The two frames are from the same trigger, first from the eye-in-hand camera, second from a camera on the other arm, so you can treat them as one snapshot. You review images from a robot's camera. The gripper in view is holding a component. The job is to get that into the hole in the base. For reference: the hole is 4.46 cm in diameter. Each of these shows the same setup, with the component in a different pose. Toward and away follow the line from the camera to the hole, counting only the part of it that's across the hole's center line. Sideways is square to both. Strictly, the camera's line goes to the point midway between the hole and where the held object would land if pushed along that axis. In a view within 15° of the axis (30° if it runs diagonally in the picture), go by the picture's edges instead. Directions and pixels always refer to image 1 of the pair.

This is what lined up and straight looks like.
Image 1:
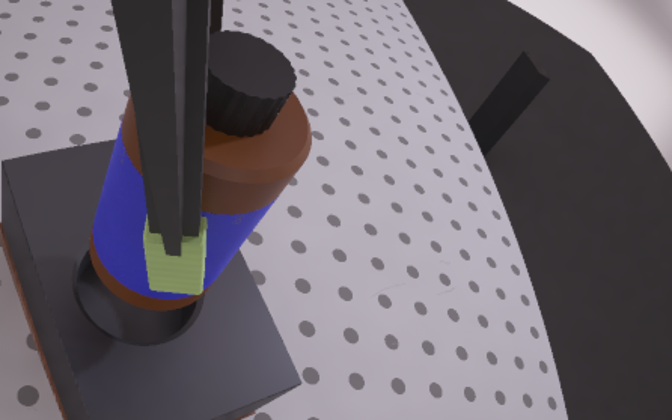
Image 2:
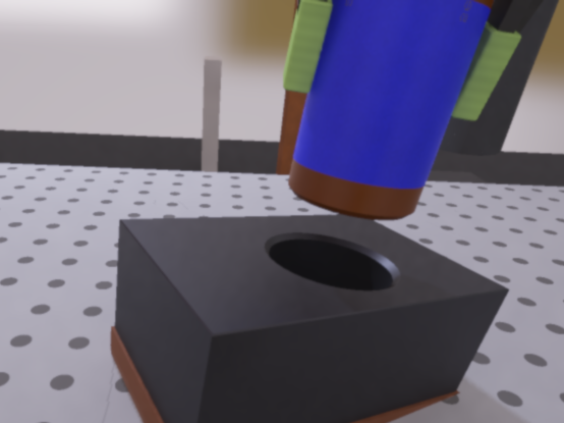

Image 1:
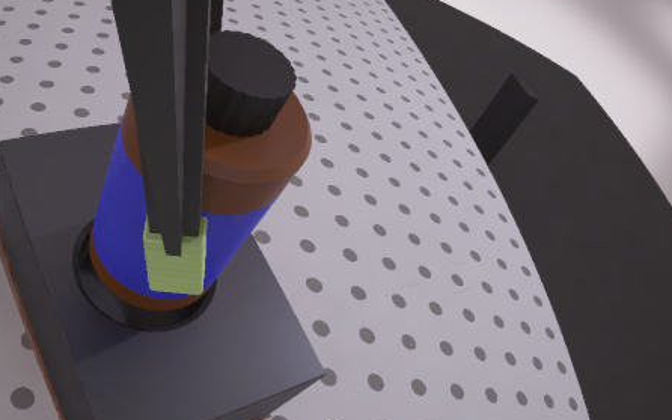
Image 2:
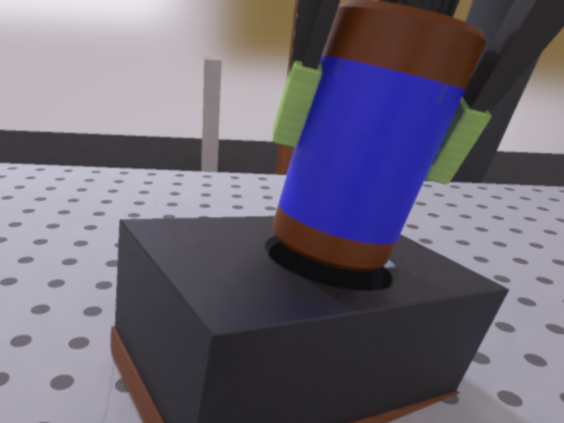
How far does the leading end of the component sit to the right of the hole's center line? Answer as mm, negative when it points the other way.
1

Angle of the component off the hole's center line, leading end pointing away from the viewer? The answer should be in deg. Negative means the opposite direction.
4
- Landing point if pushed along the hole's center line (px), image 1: (150, 259)
